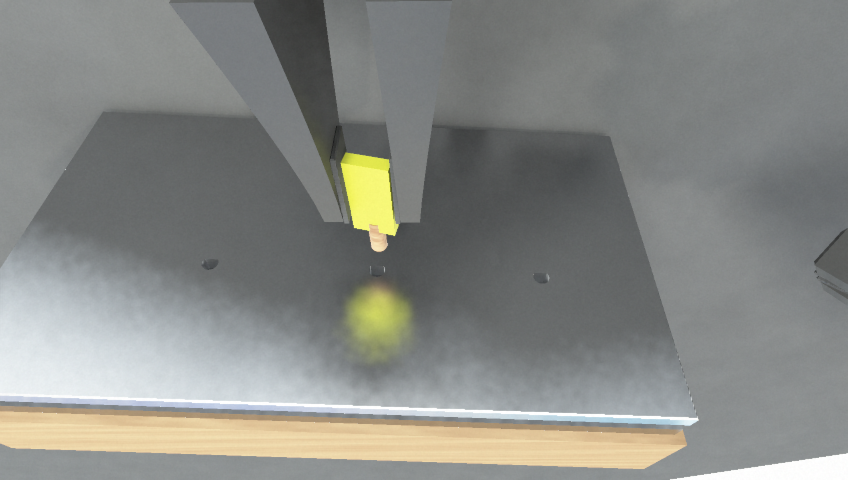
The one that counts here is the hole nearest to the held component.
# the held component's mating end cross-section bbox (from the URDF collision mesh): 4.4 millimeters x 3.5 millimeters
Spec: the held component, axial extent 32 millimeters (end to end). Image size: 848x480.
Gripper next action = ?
Swing the held component's back end 4° to the right, pivoting on its tip. Turn it 13° anticlockwise, as seen from its back end. Shift the held component 1 mm to the left and 2 mm toward the viewer. Then guide it straight in.
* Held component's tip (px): [379, 245]
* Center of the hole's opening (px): [376, 270]
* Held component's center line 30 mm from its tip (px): [367, 167]
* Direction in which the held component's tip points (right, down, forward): [0.02, 0.60, 0.80]
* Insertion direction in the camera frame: [-0.04, 0.60, 0.80]
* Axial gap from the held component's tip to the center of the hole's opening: 10 mm
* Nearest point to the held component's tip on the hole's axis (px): [375, 250]
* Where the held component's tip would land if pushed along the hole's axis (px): [380, 264]
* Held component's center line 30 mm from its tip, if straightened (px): [375, 167]
